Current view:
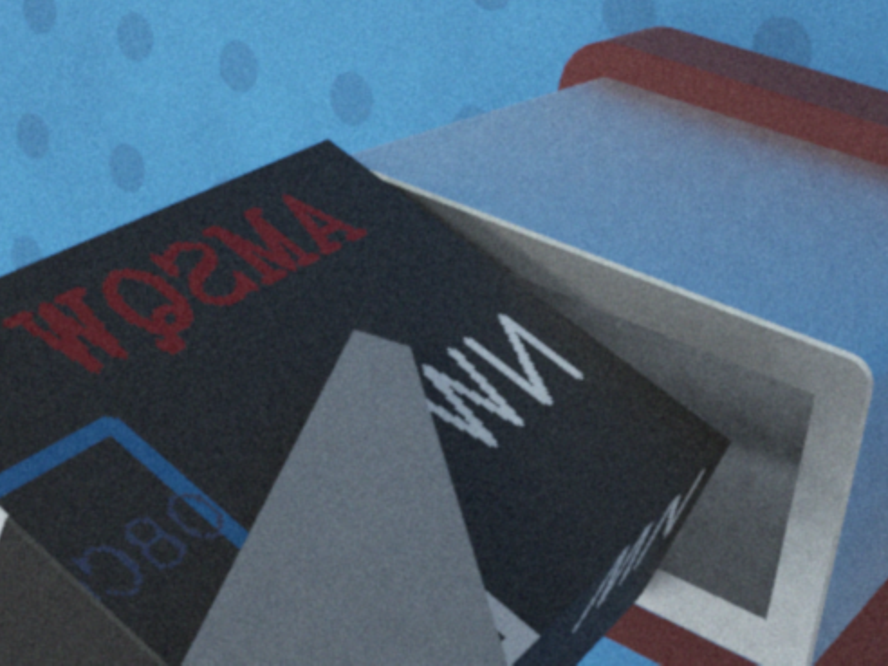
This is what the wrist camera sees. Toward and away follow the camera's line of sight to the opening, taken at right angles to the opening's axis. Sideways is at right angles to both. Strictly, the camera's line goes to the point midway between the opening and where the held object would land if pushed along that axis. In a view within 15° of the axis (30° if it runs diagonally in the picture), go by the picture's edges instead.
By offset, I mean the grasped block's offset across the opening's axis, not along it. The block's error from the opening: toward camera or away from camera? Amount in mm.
Away from camera, 3.2 mm.
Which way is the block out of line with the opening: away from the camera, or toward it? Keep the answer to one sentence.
It is out of line away from the camera.
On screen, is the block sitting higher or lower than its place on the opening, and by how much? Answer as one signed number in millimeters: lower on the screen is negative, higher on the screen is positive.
+7.3 mm
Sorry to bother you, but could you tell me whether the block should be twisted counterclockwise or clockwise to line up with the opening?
Counterclockwise
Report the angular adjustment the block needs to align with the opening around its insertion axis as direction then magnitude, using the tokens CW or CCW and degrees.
CCW 18
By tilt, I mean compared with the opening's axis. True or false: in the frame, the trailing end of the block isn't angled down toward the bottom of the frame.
False
